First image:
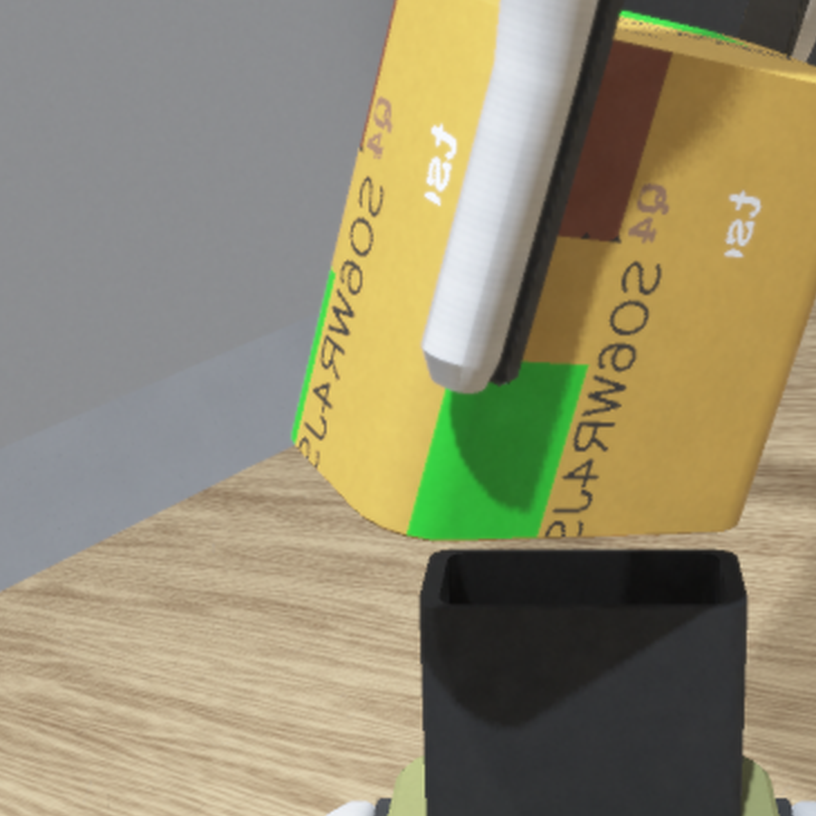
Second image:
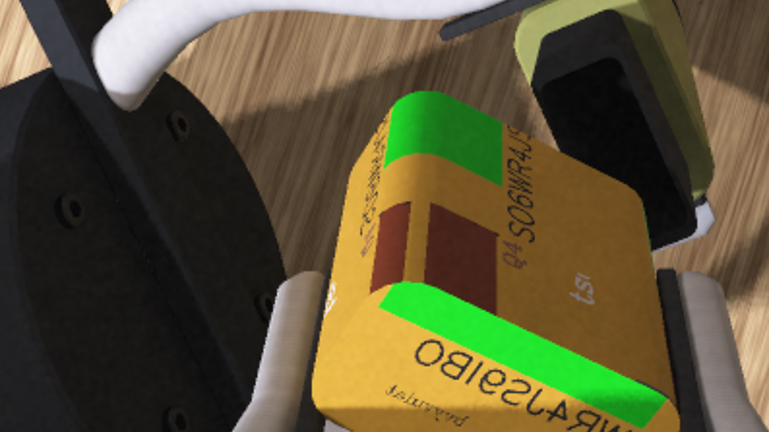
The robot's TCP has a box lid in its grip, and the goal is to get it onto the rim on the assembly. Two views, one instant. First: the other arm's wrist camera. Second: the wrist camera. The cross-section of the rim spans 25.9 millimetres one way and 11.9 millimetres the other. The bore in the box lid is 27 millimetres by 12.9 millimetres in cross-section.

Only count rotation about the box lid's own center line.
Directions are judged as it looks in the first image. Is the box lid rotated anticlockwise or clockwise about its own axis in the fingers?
clockwise
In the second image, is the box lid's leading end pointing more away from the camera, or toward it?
away
